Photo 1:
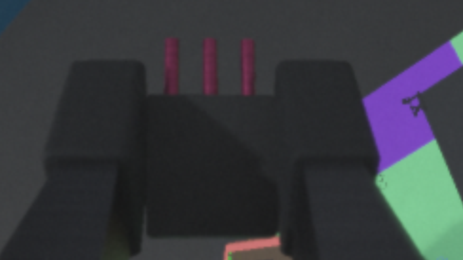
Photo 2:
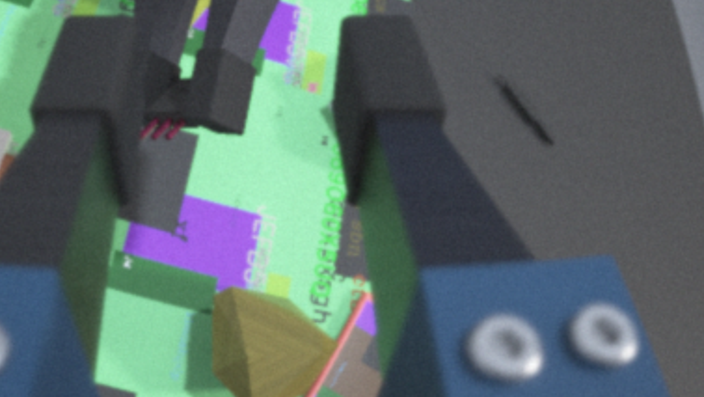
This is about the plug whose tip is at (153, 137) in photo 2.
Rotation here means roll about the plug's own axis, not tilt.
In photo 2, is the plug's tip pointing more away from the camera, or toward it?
toward
